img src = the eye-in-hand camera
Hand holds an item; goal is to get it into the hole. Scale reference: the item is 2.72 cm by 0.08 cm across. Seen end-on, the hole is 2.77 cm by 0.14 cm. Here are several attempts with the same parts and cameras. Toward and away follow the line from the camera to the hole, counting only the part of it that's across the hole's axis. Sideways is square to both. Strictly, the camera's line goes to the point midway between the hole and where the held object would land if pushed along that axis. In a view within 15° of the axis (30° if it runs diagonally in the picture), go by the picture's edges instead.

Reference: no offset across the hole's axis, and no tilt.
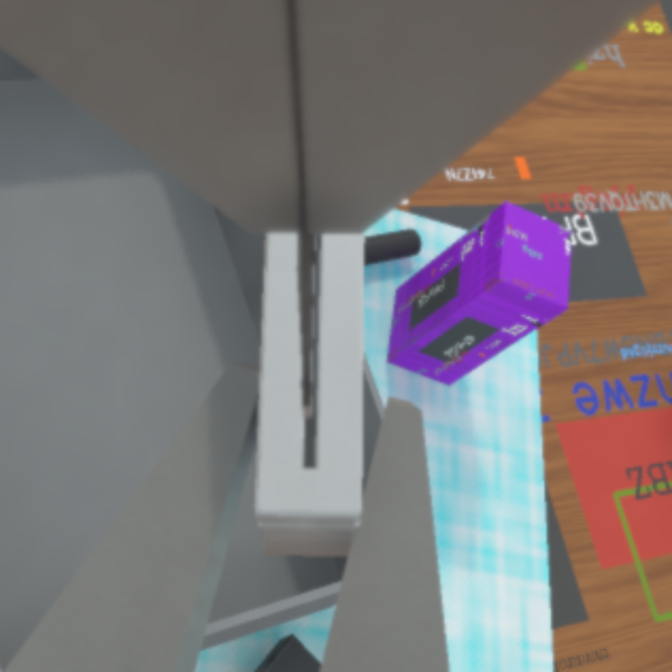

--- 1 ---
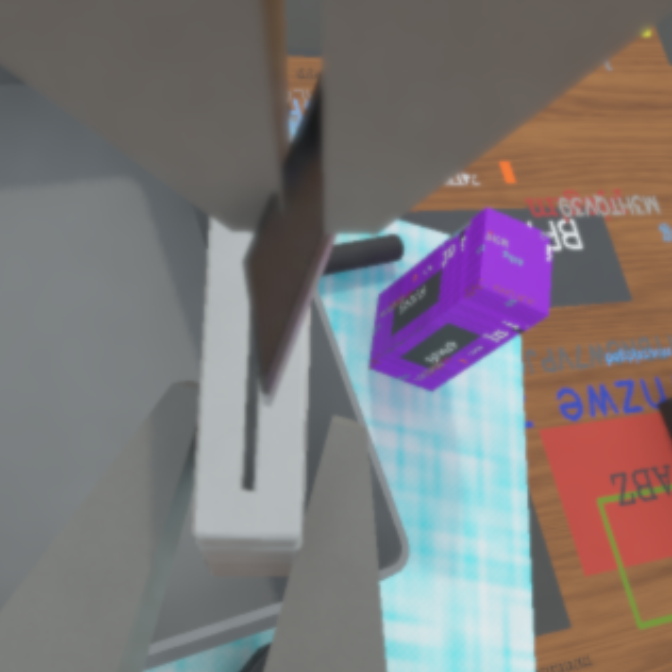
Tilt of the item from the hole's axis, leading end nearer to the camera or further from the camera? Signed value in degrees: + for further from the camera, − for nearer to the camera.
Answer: 1.0
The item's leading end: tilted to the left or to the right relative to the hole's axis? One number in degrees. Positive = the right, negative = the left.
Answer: 0.1
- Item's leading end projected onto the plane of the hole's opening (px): (317, 336)
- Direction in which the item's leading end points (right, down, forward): [-0.03, 0.38, 0.92]

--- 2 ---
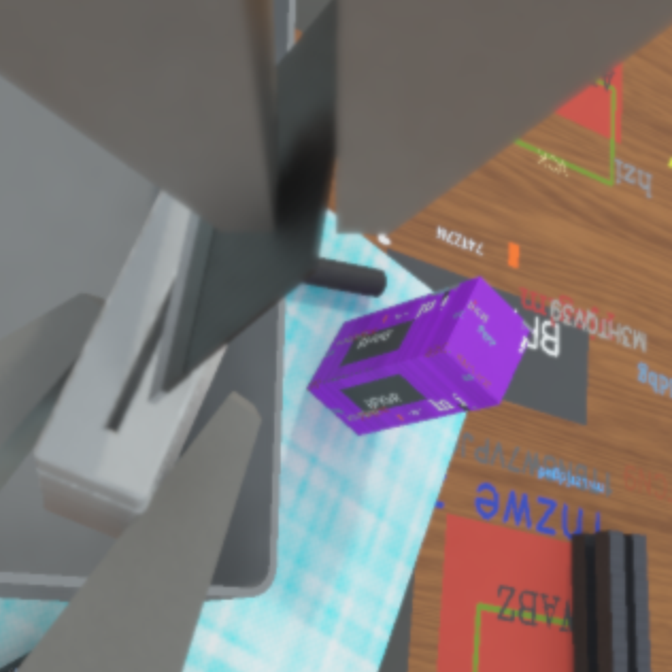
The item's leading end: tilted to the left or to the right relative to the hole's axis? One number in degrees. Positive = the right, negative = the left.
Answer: -15.6
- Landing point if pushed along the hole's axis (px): (179, 281)
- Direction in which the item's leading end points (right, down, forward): [-0.44, 0.35, 0.83]

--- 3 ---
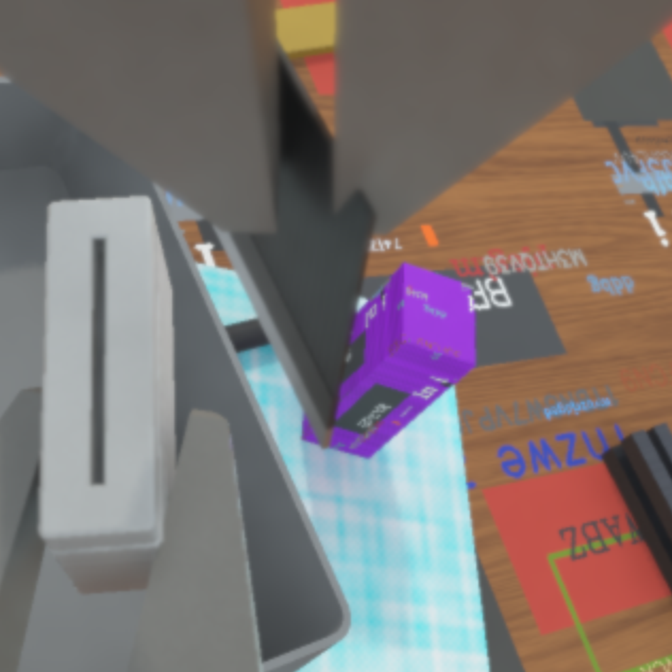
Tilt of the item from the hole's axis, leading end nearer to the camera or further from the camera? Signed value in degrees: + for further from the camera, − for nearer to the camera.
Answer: -4.6
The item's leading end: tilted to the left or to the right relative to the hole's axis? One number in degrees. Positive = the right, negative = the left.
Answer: -6.9
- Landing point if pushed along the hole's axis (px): (272, 372)
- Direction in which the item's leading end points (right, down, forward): [-0.12, 0.56, 0.82]

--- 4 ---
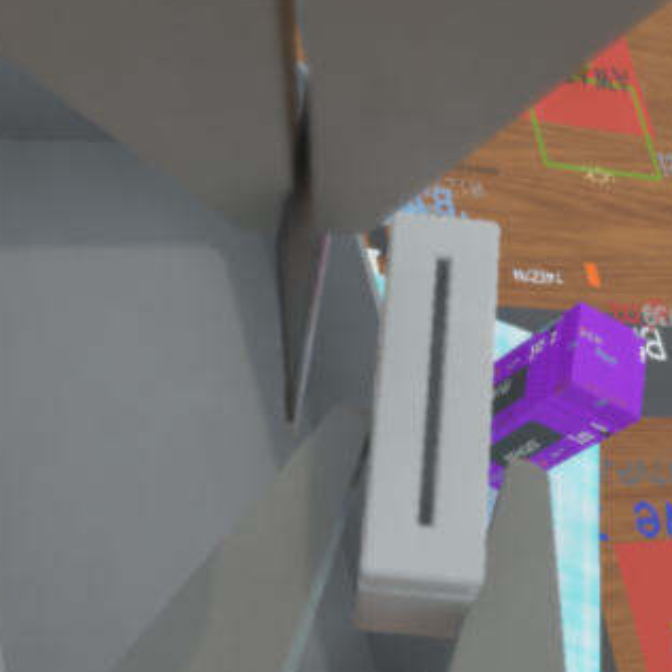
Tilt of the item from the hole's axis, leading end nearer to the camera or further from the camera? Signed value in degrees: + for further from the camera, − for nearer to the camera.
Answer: -0.8
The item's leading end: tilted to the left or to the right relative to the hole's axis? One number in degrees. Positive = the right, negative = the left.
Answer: 0.7
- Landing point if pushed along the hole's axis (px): (314, 316)
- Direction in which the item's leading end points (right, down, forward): [-0.03, 0.49, 0.87]

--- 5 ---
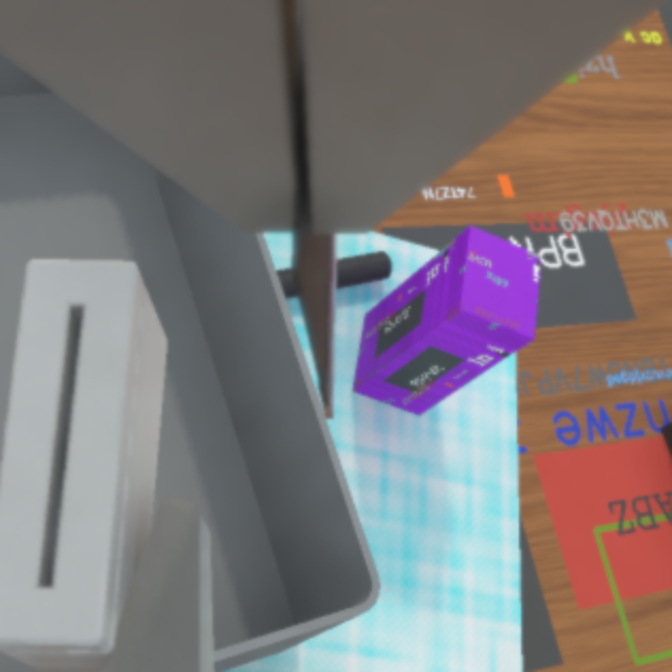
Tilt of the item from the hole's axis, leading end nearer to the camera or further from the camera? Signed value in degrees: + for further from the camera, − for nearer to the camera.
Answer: -0.8
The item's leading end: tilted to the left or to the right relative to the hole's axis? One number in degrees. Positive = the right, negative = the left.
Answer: 1.9
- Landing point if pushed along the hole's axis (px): (333, 295)
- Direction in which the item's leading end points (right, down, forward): [0.03, 0.40, 0.92]

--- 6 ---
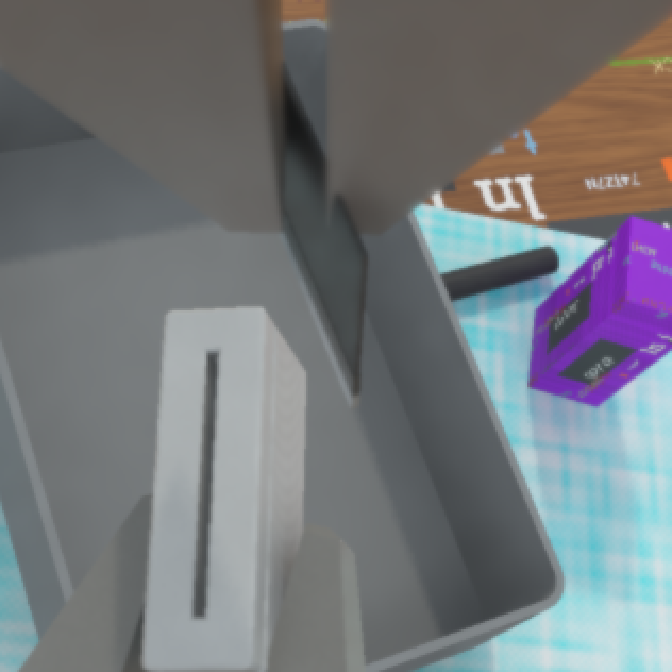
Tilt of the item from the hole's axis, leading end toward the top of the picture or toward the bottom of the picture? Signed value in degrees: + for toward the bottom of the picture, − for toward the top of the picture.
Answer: 0.6
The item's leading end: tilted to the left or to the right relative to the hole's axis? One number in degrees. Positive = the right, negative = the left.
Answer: -10.6
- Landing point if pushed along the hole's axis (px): (327, 326)
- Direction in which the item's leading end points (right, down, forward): [-0.03, 0.40, 0.92]

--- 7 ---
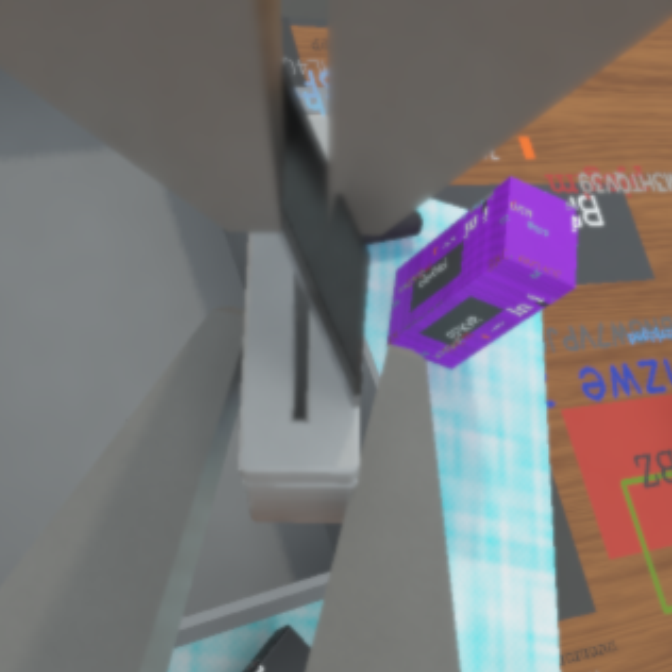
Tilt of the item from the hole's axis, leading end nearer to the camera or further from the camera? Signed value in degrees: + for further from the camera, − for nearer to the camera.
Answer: 0.0
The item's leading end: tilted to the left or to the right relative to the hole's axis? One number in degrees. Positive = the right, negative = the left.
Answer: 0.0
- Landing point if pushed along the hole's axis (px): (303, 284)
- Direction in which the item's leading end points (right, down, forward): [-0.03, 0.40, 0.92]
